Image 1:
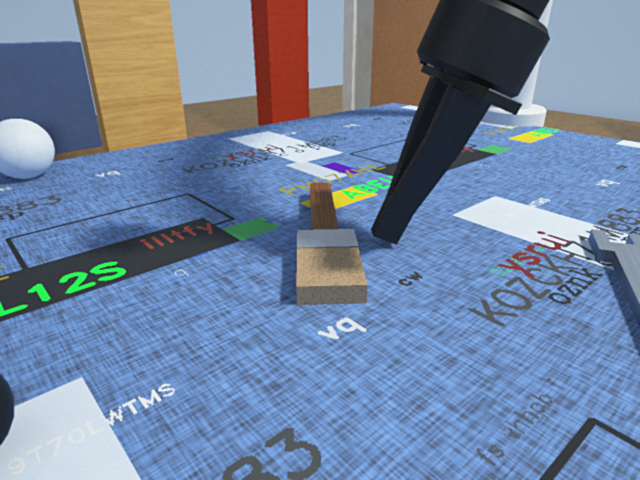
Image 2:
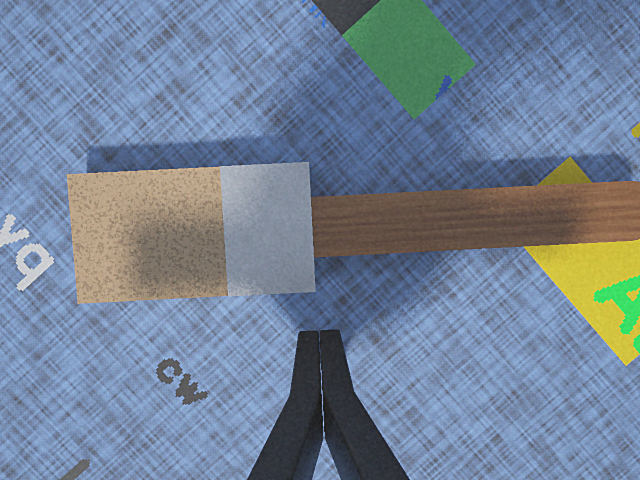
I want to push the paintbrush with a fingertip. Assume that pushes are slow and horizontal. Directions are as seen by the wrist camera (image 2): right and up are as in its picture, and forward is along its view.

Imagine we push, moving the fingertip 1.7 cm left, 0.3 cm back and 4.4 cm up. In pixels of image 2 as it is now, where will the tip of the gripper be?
(263, 212)

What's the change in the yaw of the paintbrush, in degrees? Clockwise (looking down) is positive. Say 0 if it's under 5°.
17
